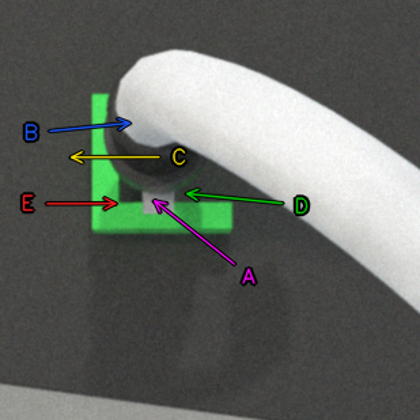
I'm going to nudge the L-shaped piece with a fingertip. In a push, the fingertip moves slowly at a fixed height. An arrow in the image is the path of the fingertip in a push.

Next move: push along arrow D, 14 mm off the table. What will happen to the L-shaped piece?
It slides along with almost no turn.
